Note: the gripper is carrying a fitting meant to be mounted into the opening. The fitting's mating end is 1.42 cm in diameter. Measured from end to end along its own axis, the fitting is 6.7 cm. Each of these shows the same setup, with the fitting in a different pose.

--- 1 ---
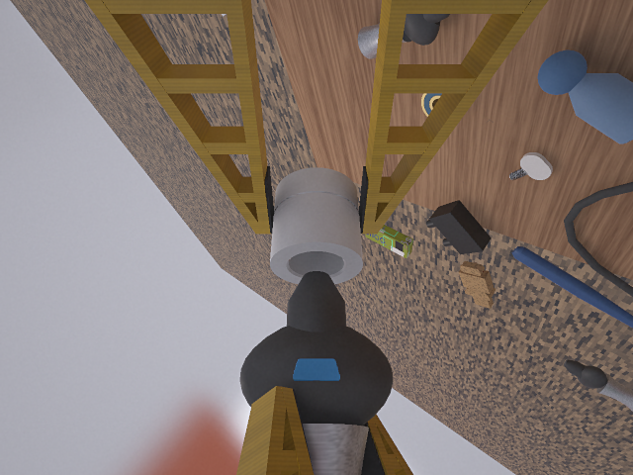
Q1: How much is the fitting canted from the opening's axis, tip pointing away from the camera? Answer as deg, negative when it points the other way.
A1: 0.0

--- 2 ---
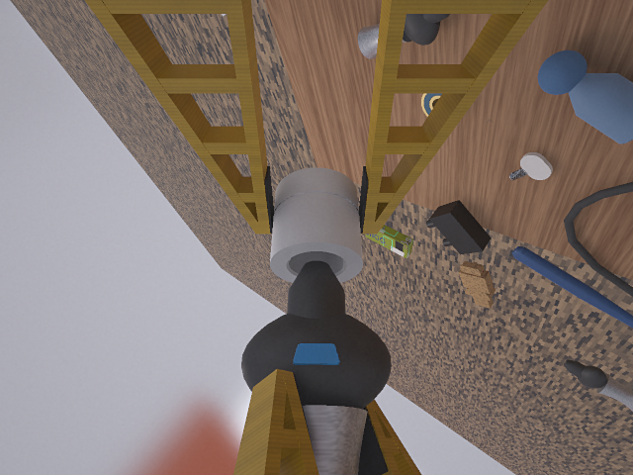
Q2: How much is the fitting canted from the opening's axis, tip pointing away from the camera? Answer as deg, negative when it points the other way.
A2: 0.1

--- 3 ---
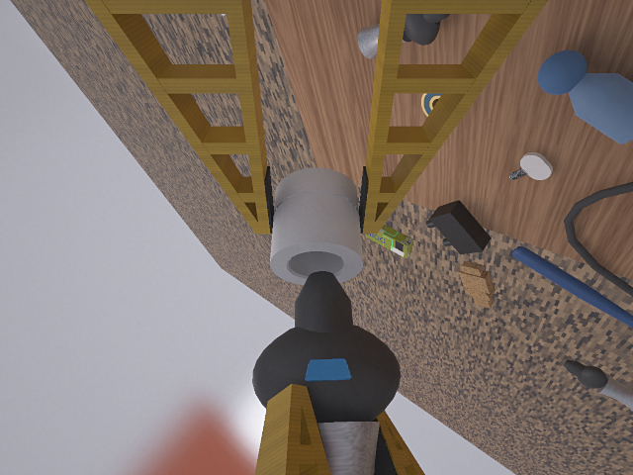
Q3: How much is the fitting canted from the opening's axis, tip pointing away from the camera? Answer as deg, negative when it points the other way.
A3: -2.3

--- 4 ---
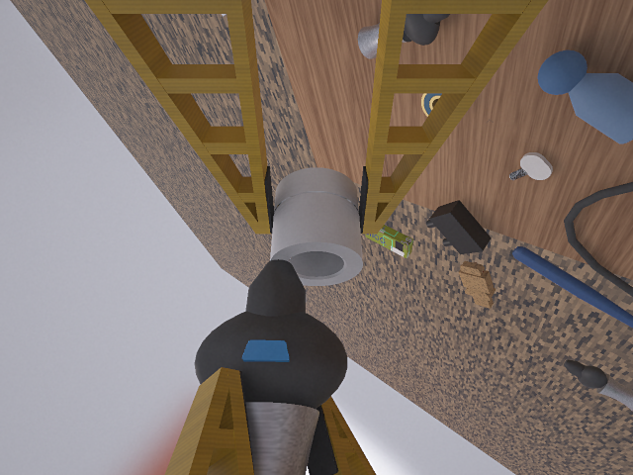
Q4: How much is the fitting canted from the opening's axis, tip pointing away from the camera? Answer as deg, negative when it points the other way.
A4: 2.1

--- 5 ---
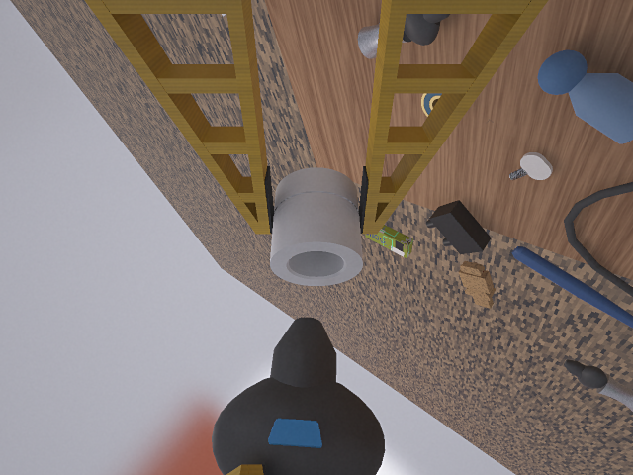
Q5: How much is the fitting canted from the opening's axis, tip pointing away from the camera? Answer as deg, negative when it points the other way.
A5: 6.2

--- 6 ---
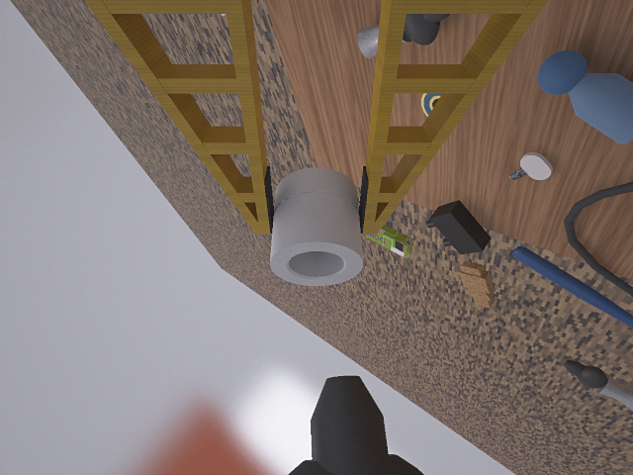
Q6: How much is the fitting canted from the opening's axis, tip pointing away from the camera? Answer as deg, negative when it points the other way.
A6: -3.9

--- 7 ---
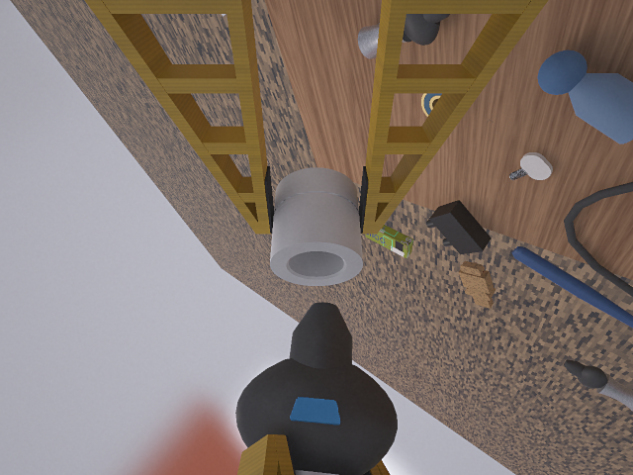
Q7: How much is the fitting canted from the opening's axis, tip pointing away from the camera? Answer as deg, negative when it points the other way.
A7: 3.2

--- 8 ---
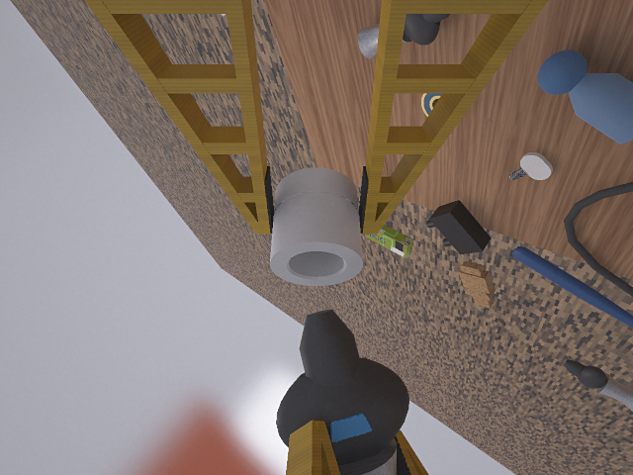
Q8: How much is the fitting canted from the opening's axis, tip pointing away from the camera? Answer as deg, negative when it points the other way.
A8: -25.7
